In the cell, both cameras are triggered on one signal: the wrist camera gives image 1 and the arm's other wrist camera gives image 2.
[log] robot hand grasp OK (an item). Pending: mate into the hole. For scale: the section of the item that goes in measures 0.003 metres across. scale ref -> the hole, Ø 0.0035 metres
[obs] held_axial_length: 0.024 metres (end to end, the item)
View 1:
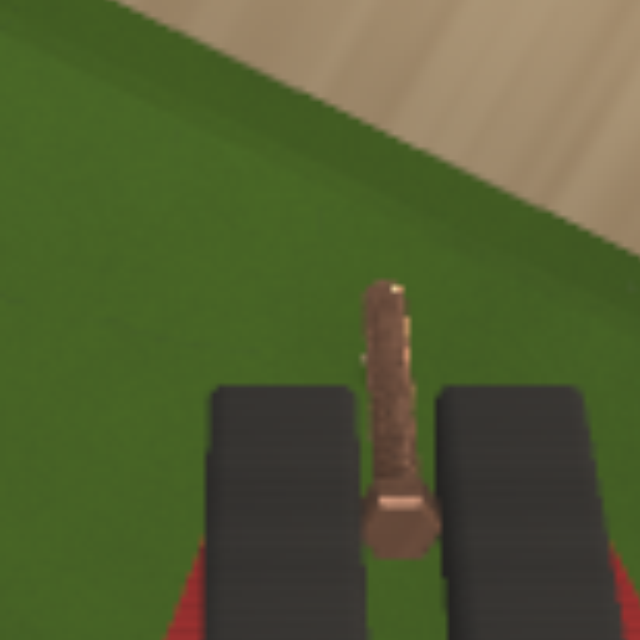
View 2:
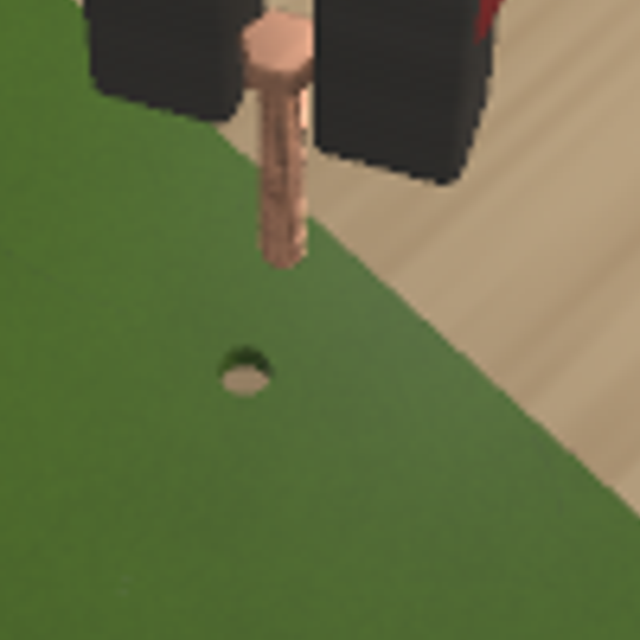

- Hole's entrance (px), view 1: (380, 371)
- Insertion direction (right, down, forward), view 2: [0.01, 0.50, 0.87]
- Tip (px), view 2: (282, 250)
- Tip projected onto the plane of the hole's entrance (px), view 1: (382, 275)
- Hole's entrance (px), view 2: (244, 370)
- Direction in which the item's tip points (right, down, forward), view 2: [0.01, 0.50, 0.87]

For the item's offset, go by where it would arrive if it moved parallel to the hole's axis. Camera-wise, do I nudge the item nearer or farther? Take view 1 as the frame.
farther

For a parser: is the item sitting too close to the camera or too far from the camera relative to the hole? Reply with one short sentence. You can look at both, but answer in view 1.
It is too close to the camera.
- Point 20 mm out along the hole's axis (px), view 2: (239, 207)
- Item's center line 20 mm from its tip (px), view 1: (397, 491)

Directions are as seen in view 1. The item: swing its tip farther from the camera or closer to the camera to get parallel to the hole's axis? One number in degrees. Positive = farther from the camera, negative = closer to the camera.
0.0
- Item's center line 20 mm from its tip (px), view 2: (281, 76)
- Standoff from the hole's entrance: 0.25 cm
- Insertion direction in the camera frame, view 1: [0.00, -0.37, 0.93]
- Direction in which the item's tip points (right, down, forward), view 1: [0.00, -0.37, 0.93]
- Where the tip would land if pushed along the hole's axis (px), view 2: (283, 269)
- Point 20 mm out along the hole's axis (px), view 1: (393, 567)
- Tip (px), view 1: (384, 297)
